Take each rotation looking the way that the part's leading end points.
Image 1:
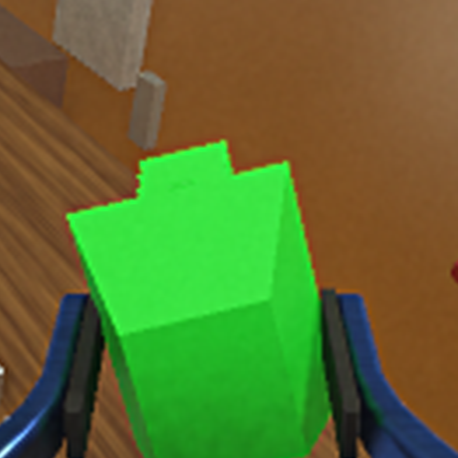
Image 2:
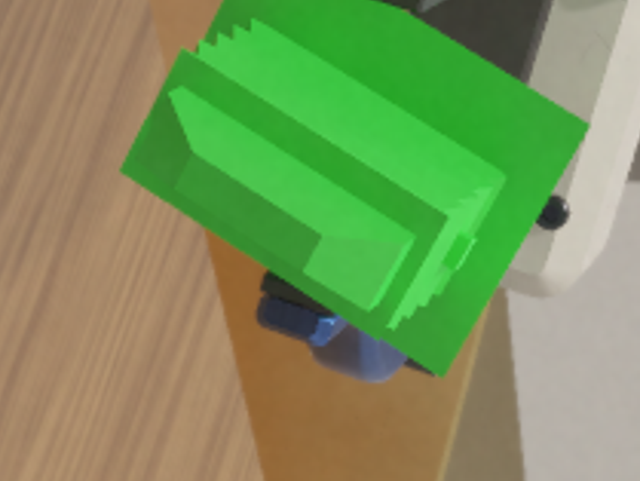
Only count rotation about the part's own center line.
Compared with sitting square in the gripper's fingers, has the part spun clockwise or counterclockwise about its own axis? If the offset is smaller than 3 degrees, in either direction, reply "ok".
Counterclockwise

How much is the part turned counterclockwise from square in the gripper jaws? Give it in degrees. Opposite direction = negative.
13
